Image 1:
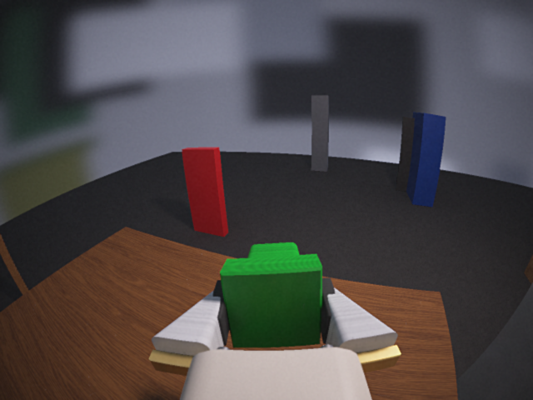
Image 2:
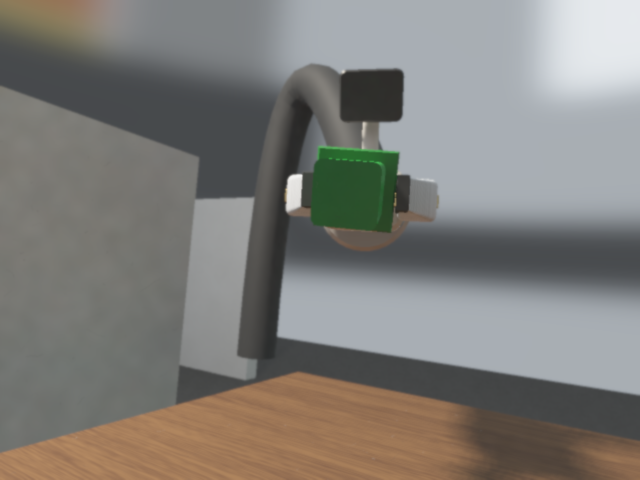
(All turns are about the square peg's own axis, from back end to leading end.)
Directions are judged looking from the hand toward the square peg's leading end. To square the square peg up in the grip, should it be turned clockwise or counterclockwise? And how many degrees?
Clockwise, 2.6°
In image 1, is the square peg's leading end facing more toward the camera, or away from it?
Away
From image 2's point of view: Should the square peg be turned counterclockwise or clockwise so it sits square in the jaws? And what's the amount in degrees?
Counterclockwise, 2.6°
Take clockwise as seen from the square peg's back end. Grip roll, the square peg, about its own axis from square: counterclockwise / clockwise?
Counterclockwise
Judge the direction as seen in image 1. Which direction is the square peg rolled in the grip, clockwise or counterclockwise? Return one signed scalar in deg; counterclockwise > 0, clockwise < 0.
2.6
